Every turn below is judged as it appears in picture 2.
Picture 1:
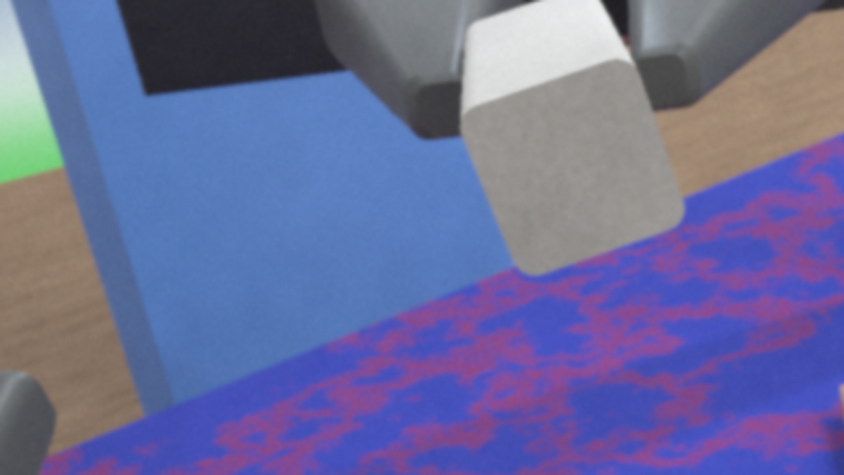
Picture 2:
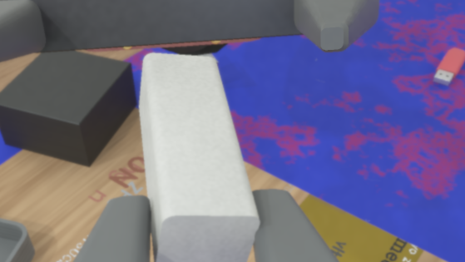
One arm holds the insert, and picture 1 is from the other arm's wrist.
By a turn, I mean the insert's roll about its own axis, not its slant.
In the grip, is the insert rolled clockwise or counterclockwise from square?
Clockwise
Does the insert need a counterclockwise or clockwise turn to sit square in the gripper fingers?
Counterclockwise
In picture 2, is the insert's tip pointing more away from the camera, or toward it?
Away
